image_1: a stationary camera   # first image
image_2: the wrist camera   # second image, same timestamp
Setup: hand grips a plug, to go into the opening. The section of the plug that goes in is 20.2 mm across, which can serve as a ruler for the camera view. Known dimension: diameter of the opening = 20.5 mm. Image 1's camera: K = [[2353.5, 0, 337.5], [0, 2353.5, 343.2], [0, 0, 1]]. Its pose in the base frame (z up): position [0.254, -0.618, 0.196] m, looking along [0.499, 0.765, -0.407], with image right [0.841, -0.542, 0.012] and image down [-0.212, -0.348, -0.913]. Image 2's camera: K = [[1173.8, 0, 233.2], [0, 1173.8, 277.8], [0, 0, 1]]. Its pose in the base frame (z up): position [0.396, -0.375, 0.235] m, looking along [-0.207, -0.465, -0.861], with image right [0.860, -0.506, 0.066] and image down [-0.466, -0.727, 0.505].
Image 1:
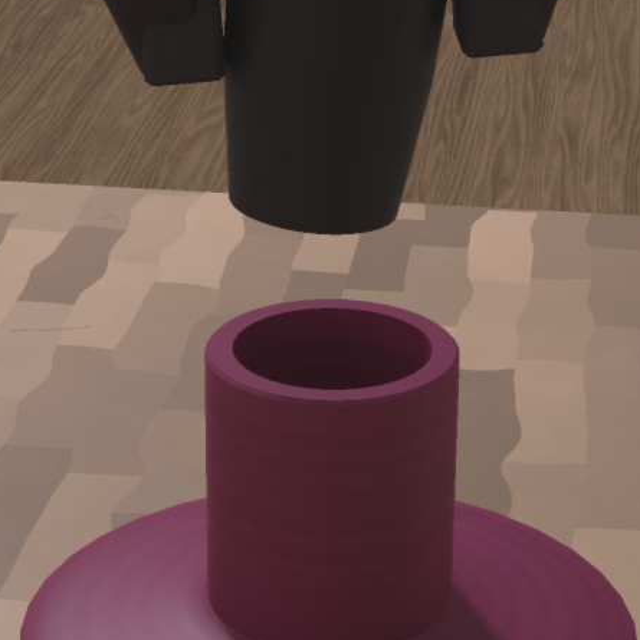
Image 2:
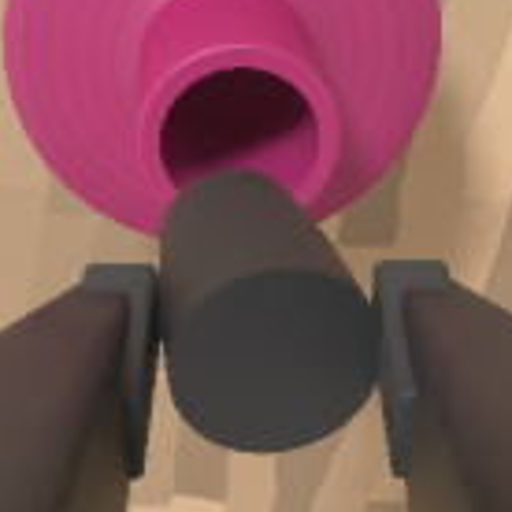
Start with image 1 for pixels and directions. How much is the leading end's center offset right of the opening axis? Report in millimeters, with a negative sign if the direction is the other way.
-2

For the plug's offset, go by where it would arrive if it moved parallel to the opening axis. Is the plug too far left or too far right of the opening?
left

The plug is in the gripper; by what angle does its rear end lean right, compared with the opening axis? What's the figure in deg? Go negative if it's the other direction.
6

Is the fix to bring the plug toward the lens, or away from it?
Away from the lens, 4 mm.

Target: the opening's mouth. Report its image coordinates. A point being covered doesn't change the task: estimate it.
(332, 347)

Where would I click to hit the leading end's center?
(313, 203)

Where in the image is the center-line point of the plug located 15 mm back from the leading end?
(329, 56)

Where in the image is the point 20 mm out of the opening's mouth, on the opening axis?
(334, 162)

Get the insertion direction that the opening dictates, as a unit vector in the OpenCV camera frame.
[-0.01, 0.91, 0.41]

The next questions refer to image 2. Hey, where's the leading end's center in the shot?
(231, 233)

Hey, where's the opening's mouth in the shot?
(239, 143)

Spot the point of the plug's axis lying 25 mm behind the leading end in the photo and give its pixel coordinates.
(272, 350)

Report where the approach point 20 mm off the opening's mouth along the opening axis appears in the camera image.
(252, 215)

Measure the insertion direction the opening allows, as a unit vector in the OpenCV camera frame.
[-0.07, -0.50, 0.86]

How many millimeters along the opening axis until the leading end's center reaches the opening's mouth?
17 mm

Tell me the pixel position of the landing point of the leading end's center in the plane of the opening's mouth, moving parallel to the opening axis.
(222, 171)

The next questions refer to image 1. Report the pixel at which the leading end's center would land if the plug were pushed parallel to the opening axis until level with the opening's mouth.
(312, 362)

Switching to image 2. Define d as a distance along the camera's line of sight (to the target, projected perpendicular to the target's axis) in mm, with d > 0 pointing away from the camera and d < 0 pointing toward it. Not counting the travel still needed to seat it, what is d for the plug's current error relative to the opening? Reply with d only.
3
